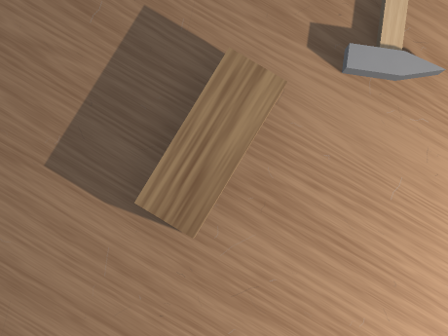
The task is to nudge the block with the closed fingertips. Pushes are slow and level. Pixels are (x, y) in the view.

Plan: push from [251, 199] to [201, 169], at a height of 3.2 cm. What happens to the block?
It slides, and turns clockwise by about 20° (seen from above).
